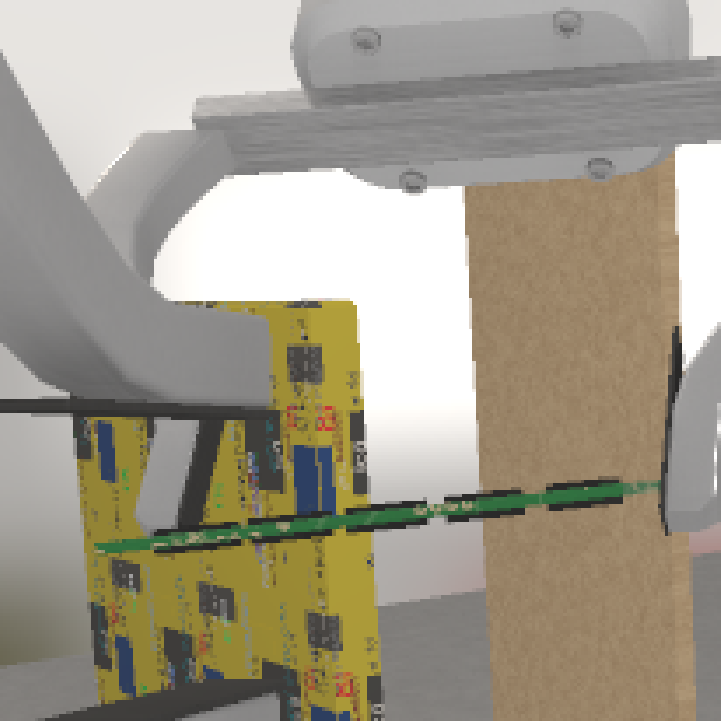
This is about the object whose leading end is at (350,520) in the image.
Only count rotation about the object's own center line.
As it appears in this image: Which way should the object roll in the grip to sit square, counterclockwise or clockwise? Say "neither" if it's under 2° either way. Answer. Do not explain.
clockwise
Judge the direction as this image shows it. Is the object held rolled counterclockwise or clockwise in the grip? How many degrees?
counterclockwise, 5°
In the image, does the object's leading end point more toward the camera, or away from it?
toward
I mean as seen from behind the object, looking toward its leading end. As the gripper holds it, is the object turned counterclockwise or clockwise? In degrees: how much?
clockwise, 5°
